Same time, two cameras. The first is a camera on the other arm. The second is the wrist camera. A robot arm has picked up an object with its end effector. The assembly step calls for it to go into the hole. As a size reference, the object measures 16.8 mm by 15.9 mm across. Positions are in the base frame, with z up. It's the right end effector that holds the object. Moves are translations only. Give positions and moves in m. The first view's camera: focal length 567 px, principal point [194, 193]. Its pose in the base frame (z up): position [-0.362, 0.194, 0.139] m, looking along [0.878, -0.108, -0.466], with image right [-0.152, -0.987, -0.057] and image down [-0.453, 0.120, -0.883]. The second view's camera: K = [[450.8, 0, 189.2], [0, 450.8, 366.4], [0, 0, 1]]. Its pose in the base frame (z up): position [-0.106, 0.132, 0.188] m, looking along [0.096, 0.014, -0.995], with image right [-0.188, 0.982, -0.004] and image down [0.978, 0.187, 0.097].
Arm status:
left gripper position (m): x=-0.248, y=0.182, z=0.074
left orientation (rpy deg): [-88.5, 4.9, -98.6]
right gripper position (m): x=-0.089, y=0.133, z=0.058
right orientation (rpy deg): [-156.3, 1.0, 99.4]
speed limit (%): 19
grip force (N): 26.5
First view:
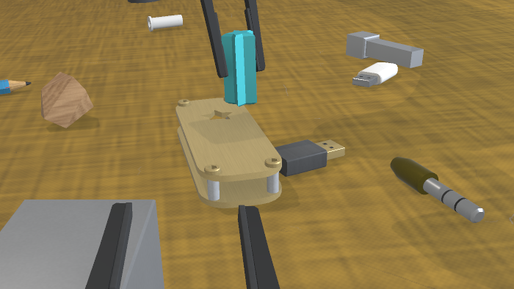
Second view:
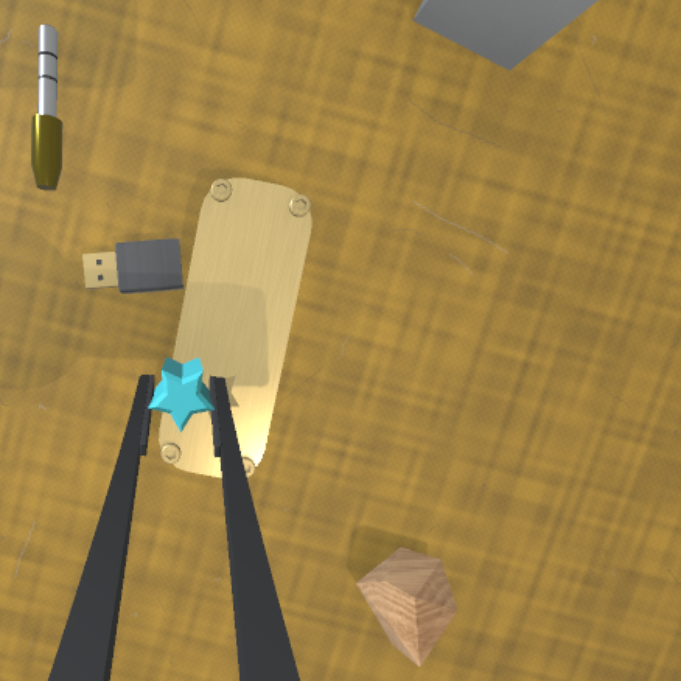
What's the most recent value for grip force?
26.5 N
